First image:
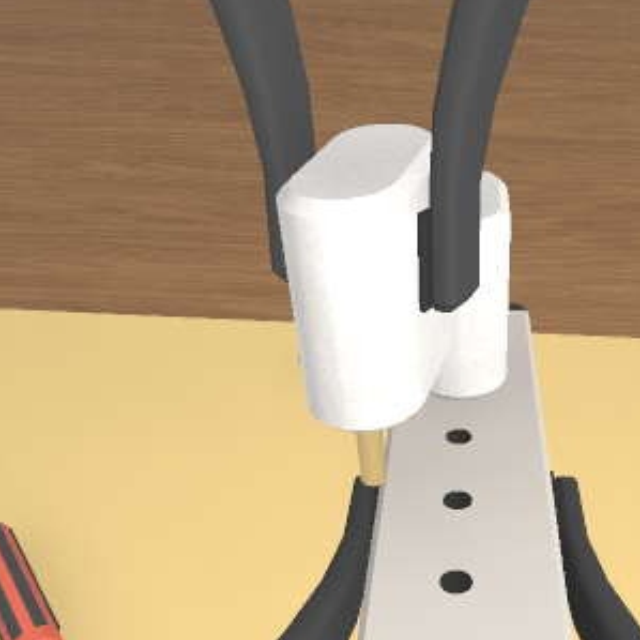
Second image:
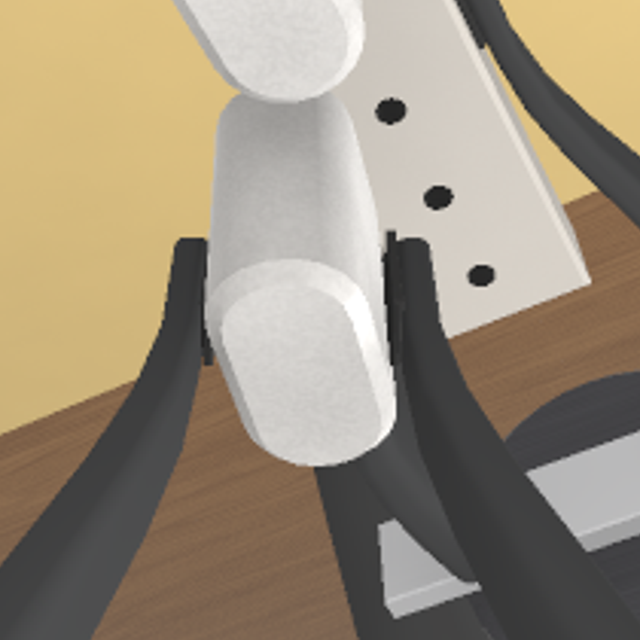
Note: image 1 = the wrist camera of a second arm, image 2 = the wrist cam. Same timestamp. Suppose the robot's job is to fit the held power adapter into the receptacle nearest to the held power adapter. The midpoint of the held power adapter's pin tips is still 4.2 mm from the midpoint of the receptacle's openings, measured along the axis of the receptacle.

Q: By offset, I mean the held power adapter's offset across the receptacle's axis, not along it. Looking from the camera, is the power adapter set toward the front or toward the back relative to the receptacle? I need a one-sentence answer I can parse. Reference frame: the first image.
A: It is set toward the back.
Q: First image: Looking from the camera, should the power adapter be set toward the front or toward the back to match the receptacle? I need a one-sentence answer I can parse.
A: It should be set toward the front.
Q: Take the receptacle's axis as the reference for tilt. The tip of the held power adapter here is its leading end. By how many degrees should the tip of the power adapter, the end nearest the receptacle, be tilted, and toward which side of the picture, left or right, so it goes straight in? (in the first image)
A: 2.3° to the left
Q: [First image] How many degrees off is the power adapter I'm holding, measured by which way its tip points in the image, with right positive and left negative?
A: 2.3°
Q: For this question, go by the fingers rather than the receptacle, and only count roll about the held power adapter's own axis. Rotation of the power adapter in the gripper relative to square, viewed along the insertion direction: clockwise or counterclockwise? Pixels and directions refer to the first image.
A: Counterclockwise
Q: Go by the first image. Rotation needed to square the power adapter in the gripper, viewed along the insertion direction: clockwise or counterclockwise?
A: Clockwise
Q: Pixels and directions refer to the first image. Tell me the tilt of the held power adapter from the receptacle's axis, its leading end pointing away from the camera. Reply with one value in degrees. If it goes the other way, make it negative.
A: 3.3
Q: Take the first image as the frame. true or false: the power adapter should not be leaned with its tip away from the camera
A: true
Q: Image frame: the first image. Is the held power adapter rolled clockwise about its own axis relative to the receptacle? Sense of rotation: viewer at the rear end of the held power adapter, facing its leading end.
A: Yes
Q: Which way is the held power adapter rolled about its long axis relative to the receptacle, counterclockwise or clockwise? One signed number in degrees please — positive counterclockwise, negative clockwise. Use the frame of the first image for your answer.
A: -12.9
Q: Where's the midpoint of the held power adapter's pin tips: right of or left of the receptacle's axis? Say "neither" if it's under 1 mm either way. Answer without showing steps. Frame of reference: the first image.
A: Left
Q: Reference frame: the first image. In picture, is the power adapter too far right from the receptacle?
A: No
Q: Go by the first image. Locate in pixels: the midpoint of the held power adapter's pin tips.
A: (391, 445)
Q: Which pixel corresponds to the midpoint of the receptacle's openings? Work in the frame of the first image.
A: (458, 466)
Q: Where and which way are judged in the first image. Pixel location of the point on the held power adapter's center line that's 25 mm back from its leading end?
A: (379, 324)
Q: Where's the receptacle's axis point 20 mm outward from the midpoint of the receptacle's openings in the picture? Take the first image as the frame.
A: (458, 369)
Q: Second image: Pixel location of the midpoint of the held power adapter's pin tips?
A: (297, 107)
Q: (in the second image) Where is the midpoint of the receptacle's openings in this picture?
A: (366, 66)
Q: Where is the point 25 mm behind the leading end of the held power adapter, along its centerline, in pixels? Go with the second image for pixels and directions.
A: (299, 218)
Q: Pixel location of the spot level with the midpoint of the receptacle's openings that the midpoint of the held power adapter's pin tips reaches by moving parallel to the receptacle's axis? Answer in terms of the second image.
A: (296, 93)
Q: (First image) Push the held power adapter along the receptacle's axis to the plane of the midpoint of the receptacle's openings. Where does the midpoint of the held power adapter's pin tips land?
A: (392, 464)
